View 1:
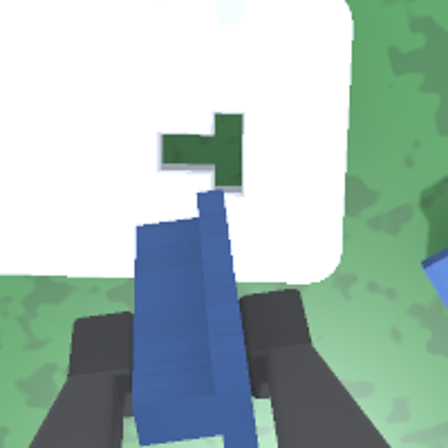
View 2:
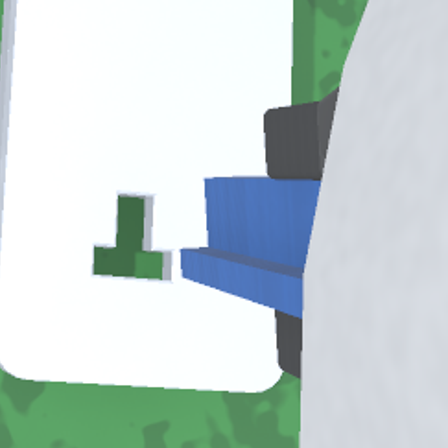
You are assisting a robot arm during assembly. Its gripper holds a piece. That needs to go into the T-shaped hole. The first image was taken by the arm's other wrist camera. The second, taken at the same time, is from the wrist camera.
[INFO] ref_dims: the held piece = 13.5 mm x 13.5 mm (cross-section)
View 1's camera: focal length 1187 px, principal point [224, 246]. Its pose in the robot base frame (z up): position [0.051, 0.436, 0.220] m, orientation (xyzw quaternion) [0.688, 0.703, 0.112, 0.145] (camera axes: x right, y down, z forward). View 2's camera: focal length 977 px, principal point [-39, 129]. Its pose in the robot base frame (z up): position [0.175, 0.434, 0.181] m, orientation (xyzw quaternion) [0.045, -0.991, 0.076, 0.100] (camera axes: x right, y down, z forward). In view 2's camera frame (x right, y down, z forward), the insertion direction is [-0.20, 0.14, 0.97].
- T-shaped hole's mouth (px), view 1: [200, 153]
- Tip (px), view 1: [183, 236]
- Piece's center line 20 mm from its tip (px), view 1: [187, 303]
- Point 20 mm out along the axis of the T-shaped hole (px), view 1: [192, 189]
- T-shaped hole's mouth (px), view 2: [135, 235]
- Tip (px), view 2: [226, 225]
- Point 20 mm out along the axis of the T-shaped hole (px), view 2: [183, 231]
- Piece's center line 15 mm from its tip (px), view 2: [270, 232]
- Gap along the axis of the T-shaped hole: 0.0373 m
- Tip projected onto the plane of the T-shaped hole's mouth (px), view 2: [126, 235]
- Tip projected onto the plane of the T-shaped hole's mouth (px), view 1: [200, 162]
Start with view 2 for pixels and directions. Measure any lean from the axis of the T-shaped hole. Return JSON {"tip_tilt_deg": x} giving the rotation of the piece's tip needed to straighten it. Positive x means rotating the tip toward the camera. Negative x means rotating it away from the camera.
{"tip_tilt_deg": 7}
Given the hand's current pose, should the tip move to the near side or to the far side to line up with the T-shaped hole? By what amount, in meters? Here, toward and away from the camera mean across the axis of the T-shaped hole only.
0.0016 m to the far side
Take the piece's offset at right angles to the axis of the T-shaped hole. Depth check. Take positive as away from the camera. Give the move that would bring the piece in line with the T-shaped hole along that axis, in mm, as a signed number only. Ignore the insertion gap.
+1.6
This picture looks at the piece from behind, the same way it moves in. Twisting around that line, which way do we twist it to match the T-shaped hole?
Clockwise.
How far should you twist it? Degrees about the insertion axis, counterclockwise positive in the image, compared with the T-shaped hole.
-8
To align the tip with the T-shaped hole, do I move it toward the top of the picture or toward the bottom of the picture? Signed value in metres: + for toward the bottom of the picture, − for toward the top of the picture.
0.0003
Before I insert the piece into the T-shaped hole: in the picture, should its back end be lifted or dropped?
Lifted
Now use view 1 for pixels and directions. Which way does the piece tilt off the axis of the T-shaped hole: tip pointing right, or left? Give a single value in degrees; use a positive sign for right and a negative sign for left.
-7
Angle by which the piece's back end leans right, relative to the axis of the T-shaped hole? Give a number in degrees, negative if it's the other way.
7
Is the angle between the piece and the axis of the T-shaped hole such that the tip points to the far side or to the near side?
Near side
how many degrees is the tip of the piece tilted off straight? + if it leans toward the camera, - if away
+5°
